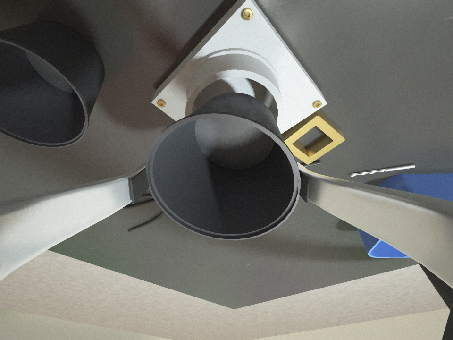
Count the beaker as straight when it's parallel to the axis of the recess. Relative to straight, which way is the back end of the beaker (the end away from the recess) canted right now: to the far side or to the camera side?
Camera side
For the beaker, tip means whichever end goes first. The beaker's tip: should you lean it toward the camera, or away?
toward
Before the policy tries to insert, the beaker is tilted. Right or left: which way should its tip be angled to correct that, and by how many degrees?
Left, 8 degrees
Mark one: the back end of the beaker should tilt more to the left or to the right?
right
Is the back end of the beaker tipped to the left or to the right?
left
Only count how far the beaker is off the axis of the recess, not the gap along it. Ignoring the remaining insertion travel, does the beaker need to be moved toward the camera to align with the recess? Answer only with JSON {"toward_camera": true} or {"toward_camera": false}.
{"toward_camera": true}
